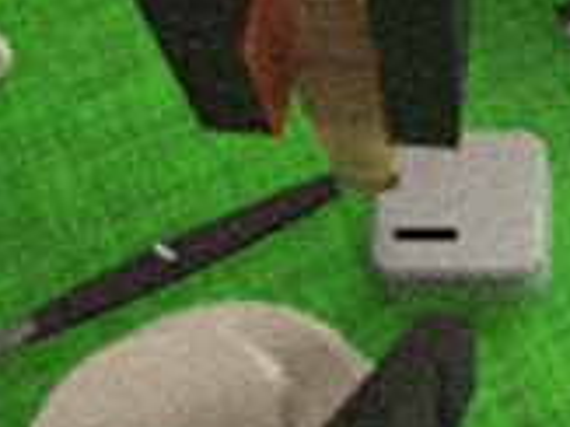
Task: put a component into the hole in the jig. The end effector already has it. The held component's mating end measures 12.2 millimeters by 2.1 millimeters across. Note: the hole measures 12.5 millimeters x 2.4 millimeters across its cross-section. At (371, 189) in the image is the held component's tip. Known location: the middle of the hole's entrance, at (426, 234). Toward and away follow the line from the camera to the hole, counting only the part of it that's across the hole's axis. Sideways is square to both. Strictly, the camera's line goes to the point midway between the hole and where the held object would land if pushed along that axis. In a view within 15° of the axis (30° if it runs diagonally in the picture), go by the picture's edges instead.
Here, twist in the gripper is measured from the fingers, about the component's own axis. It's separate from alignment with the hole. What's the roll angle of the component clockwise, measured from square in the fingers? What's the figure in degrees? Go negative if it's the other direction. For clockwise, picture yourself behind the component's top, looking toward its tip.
0
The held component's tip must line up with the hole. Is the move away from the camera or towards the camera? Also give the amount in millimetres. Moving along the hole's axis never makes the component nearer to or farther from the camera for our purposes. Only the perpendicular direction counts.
towards, 11 mm
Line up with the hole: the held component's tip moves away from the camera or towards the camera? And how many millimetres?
towards, 11 mm
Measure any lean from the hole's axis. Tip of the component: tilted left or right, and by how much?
Left by 8°
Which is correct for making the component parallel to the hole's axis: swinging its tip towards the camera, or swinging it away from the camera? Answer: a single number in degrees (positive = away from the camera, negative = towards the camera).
-5
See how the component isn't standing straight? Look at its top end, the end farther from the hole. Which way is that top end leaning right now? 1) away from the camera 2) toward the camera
2
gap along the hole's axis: 7 mm
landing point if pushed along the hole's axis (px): (380, 203)
